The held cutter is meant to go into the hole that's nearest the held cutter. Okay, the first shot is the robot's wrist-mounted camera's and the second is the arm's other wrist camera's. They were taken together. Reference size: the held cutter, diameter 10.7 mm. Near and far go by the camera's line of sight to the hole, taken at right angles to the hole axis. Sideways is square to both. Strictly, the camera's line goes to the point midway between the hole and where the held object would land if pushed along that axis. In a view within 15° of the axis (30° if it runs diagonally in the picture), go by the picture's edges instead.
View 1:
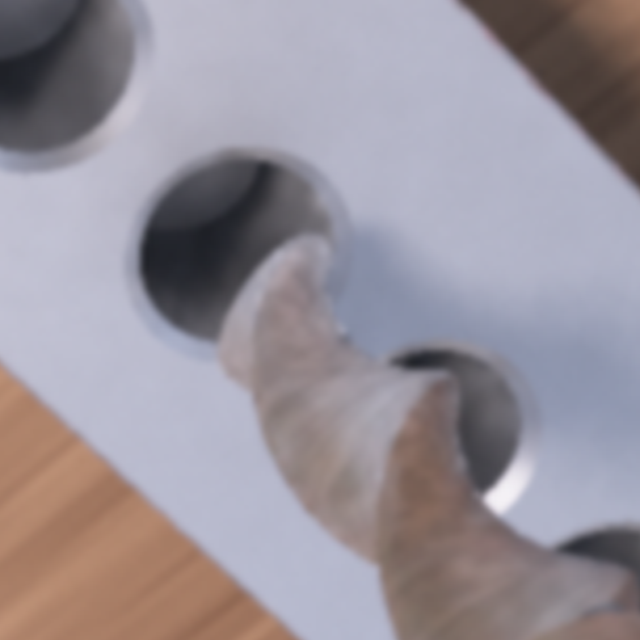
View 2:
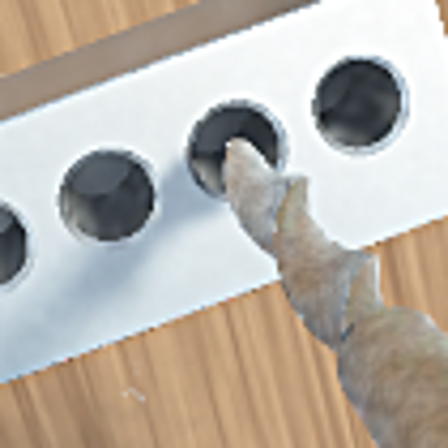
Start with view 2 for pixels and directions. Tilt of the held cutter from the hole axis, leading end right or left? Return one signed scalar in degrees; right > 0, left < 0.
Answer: -1
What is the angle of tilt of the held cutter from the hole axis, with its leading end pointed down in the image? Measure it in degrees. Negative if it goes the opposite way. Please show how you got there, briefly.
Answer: Leading end at [251, 171]
50 mm back along its center line: [363, 320]
If it were straight, that would be at [360, 297]
The difference has a component of 23.4 px down in the image
At about 9.64 px/mm, that's 23.4 / 9.64 = 2.4 mm
Its rear end leans asin(2.4 / 50) = 3° that way, so its leading end points up in the image
Final answer: -3
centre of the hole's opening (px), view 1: [238, 257]
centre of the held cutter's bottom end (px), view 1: [273, 307]
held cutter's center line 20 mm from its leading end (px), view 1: [357, 414]
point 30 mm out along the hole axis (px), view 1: [335, 425]
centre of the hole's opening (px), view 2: [238, 151]
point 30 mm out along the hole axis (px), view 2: [289, 209]
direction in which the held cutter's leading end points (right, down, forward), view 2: [0.00, -0.41, 0.91]
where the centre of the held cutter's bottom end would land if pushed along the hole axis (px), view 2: [236, 154]
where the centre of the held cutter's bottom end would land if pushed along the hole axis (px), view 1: [245, 257]
